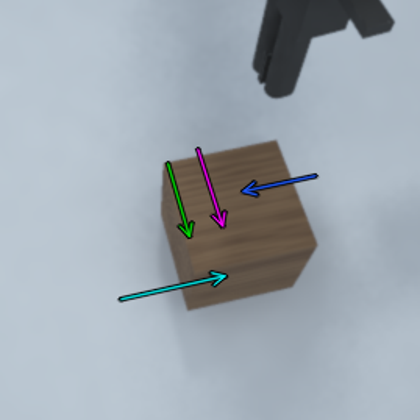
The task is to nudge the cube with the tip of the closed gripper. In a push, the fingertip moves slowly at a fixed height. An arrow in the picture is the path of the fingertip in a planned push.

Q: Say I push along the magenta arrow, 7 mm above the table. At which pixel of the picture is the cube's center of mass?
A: (230, 227)

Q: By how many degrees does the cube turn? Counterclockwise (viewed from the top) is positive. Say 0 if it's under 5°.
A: 0
